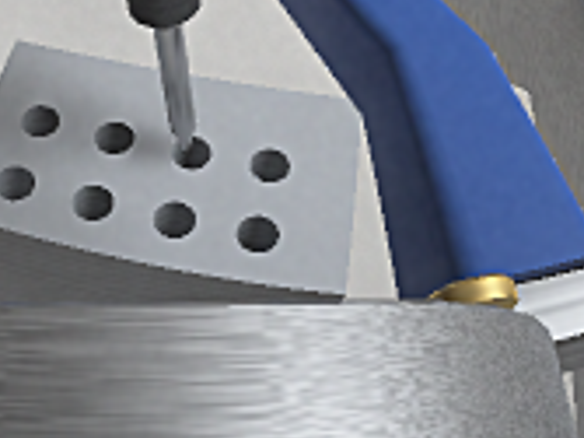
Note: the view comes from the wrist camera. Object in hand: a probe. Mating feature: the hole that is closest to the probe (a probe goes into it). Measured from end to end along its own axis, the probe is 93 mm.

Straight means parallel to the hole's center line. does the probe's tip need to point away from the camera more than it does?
yes
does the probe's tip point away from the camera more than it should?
no
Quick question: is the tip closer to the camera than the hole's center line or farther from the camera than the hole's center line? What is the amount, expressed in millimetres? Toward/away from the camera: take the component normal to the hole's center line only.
Closer, 0.8 mm
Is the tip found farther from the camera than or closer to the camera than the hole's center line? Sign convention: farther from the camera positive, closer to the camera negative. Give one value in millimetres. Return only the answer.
-0.8
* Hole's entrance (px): (191, 152)
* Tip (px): (187, 150)
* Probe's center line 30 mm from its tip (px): (168, 31)
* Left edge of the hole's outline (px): (171, 151)
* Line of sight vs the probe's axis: 41°
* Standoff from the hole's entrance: 1.9 mm
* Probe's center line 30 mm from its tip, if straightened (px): (195, 51)
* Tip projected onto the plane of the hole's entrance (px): (186, 156)
